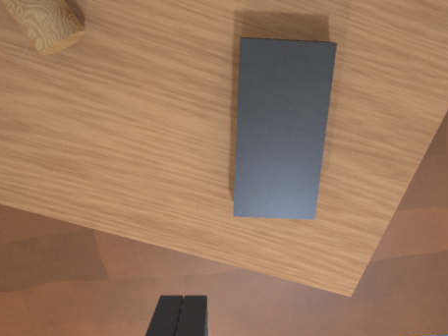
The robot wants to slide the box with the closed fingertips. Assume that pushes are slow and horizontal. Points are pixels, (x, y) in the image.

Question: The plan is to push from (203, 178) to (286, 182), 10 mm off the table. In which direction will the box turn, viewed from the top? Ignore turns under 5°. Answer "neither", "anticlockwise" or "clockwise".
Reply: anticlockwise
